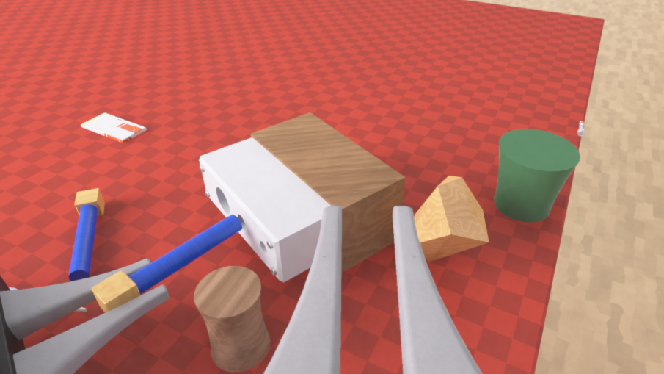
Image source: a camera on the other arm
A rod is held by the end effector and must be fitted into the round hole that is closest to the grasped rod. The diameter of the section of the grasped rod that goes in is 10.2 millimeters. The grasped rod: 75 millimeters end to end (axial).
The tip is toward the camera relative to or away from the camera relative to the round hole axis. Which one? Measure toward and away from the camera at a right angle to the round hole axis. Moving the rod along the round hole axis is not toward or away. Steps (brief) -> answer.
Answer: Tip at [236, 222], round hole at [242, 222]
Gap along the axis ≈ 3.8 mm
Pushed straight in, it lands at [242, 219]
Its miss has a component of 1.7 px toward the camera
Scale that way ≈ 0.5 px/mm
Offset = 1.7 / 0.5 = 3.4 mm
=> toward

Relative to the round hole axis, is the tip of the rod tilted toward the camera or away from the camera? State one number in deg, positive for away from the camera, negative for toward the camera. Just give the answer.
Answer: +8

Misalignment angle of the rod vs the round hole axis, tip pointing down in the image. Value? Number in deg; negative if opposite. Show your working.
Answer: Tip at [236, 222]
50 mm back along its center line: [153, 274]
If it were straight, that would be at [144, 263]
The difference has a component of 12.5 px down in the image
At about 2.04 px/mm, that's 12.5 / 2.04 = 6.1 mm
Its tail end leans asin(6.1 / 50) = 7° that way, so its tip points up in the image
=> -7

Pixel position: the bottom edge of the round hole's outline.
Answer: [245, 231]

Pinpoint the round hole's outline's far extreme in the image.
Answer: [239, 223]

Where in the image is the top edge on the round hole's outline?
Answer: [238, 214]

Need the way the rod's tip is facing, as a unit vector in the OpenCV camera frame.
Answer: [0.66, -0.44, 0.61]

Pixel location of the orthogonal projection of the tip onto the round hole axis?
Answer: [235, 225]
